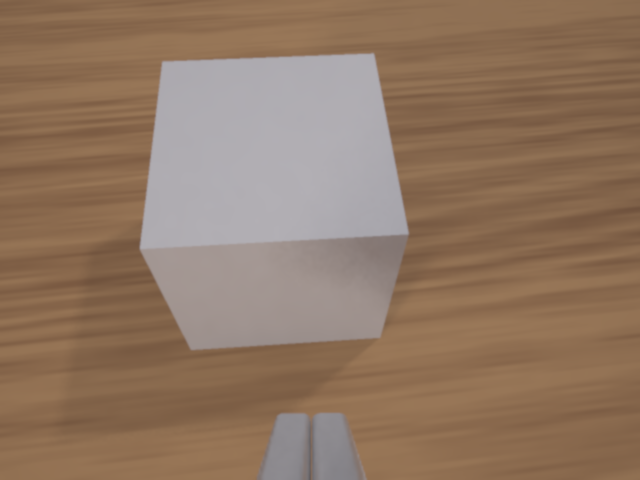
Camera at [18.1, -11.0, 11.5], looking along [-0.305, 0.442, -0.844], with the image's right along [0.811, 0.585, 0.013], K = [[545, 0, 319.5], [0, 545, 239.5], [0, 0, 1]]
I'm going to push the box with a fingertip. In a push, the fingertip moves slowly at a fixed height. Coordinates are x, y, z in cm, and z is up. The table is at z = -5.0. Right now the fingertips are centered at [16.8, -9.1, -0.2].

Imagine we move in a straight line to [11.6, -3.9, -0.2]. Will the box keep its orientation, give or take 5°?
Yes

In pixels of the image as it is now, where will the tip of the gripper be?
[273, 176]

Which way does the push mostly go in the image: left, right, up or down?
up

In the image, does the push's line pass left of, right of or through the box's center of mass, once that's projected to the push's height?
Through it

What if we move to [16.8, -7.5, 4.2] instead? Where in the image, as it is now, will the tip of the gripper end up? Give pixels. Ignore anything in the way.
[377, 298]

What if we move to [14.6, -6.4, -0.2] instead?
[306, 299]
